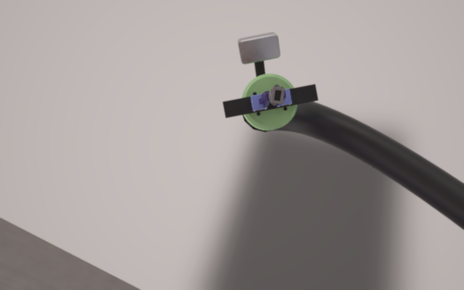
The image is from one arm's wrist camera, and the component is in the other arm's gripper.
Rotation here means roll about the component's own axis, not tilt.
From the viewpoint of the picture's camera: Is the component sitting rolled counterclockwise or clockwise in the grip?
clockwise
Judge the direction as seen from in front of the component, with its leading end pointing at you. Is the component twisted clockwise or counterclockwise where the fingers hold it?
clockwise
